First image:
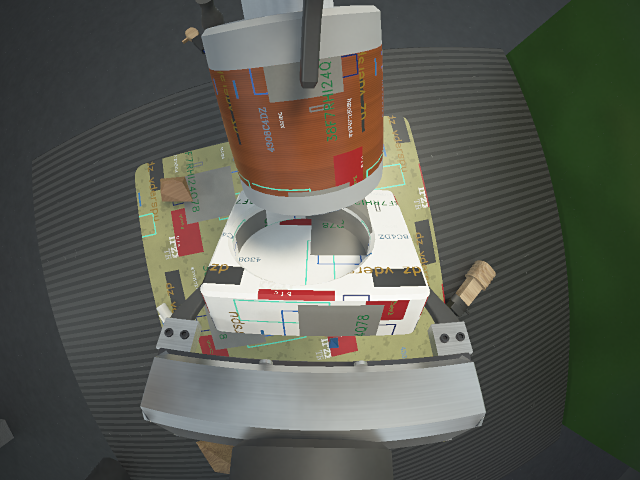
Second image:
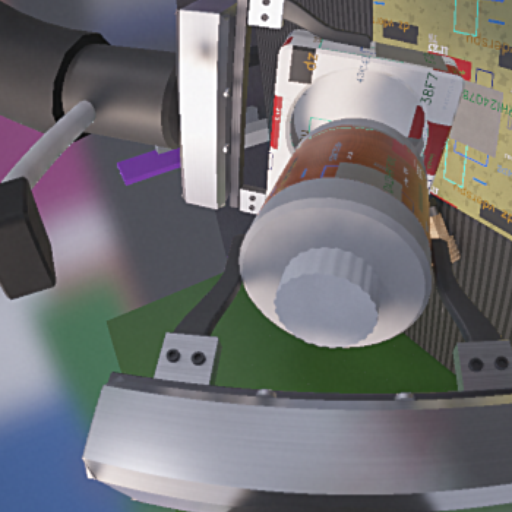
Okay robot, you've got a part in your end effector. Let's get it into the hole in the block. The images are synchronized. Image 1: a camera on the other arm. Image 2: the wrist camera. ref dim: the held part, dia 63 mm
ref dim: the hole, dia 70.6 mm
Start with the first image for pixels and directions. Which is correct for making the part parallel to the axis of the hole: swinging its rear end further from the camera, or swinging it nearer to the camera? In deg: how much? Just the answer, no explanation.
further, 6°
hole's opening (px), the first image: [301, 230]
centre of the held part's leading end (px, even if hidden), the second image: [357, 182]
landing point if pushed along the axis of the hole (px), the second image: [359, 146]
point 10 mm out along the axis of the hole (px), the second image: [357, 146]
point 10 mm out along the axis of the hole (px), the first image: [300, 214]
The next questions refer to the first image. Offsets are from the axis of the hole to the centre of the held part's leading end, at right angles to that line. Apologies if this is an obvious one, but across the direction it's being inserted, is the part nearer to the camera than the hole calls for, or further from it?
further
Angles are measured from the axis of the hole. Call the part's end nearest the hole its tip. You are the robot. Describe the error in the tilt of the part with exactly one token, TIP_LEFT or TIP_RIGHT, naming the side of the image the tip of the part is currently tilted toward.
TIP_RIGHT
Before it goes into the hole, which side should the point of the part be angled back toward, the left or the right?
It should be angled back toward the left.
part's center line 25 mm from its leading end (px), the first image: [304, 122]
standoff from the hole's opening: 0.0314 m
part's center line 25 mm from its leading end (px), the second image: [350, 211]
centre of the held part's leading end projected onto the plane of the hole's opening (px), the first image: [312, 229]
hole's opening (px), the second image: [358, 136]
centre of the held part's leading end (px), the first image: [312, 173]
